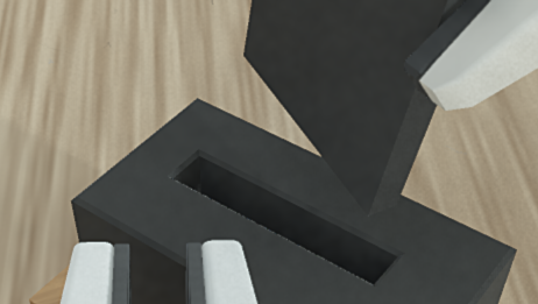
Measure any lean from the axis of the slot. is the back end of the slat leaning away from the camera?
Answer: no
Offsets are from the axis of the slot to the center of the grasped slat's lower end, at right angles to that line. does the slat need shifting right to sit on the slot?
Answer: no
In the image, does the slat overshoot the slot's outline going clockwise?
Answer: Yes.
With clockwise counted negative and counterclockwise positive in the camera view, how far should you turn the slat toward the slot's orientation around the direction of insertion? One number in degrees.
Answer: +24°
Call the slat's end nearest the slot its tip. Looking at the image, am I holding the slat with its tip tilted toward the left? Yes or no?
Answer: Yes
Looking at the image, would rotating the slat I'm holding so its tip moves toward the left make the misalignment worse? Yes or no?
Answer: Yes
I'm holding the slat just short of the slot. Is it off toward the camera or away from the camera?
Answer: It's off away from the camera.
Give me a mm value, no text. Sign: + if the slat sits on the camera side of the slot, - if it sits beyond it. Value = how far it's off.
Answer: -6
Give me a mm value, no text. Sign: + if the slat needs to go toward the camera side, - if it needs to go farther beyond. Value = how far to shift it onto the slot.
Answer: 6
